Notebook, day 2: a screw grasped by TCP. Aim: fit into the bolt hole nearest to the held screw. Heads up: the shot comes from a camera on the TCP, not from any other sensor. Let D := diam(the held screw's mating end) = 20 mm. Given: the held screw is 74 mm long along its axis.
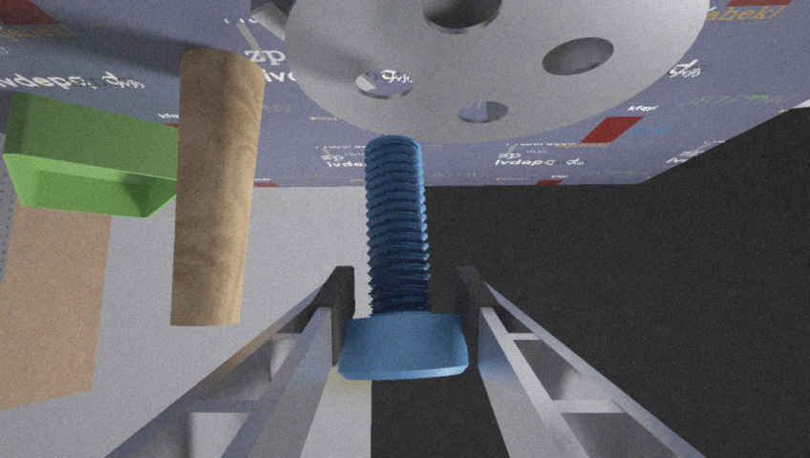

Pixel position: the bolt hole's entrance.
(384, 85)
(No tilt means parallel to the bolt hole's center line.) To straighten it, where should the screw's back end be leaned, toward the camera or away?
It should be leaned away from the camera.
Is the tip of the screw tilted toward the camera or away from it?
away
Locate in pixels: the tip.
(392, 147)
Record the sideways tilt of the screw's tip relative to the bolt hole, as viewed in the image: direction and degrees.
Left, 2.6°
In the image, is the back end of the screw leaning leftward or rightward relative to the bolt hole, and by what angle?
Rightward, 2.6°
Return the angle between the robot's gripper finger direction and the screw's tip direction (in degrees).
64.5°
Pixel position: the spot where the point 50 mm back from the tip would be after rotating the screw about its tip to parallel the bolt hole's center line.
(392, 294)
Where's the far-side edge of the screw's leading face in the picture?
(392, 159)
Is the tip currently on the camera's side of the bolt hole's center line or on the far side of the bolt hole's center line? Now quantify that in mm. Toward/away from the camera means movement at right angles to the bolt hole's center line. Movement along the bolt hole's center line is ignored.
0 mm
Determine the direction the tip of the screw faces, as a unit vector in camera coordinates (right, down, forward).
[-0.05, -0.96, 0.29]
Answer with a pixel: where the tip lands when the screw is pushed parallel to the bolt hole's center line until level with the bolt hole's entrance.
(393, 85)
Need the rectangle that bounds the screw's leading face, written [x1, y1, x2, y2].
[366, 134, 418, 159]
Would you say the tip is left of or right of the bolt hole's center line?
Right
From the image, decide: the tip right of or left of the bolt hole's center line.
Right
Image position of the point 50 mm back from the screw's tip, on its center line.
(399, 293)
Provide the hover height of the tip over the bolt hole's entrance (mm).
23 mm
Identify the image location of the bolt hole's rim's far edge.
(384, 99)
